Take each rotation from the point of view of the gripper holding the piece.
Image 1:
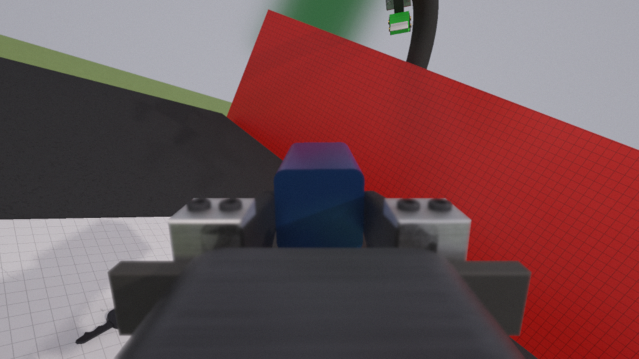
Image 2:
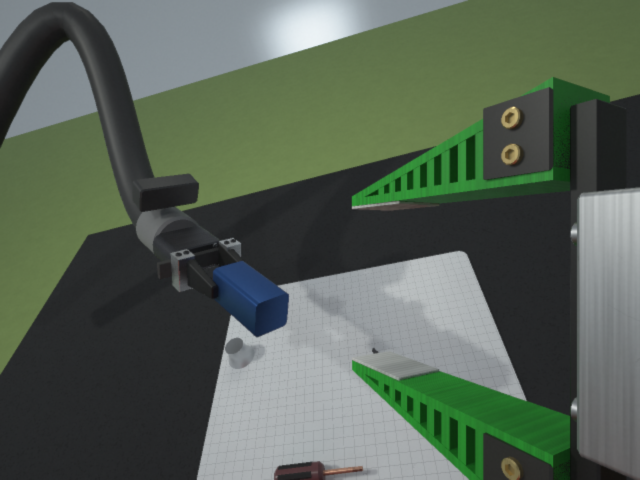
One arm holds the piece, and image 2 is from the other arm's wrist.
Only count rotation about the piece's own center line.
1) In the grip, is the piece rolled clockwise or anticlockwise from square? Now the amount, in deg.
1° anticlockwise
